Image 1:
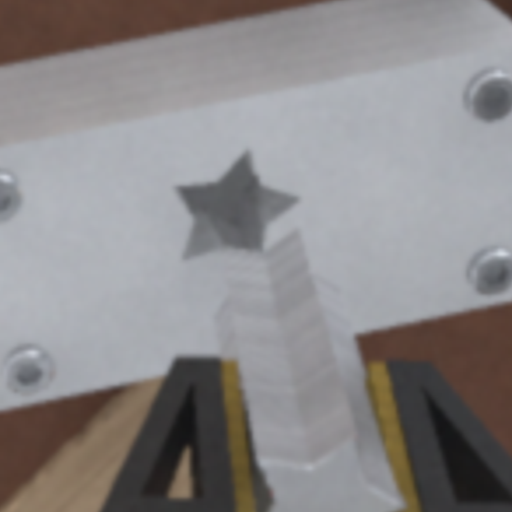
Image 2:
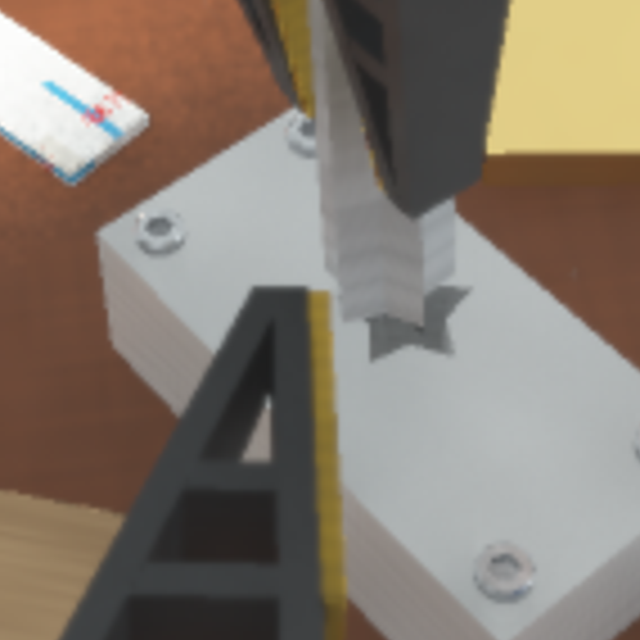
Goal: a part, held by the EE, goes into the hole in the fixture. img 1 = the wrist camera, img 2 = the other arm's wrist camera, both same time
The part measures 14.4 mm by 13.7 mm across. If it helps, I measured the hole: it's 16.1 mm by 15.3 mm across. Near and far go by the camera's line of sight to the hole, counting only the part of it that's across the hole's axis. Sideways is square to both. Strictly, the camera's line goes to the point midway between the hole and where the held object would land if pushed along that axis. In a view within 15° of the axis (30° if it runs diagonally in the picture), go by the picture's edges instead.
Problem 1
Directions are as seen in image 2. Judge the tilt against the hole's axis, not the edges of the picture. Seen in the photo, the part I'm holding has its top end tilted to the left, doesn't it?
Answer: Yes

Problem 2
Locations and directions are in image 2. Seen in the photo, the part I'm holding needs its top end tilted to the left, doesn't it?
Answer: No

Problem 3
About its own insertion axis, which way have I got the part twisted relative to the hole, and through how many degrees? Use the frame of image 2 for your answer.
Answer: Clockwise, through 10.6 degrees.

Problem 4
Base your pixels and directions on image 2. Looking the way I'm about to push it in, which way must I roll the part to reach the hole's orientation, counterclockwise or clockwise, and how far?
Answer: Counterclockwise, 10.6°.

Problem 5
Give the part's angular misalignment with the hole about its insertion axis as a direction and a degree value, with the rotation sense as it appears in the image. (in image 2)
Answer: clockwise 10.6 deg

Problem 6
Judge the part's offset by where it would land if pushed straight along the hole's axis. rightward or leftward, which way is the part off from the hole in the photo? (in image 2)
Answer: leftward

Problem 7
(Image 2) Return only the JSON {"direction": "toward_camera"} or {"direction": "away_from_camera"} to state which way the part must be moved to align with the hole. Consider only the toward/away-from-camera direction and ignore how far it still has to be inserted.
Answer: {"direction": "away_from_camera"}

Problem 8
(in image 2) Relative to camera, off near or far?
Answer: Near

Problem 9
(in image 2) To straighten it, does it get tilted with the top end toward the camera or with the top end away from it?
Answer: Top toward

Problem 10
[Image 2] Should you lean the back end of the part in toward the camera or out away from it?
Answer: toward
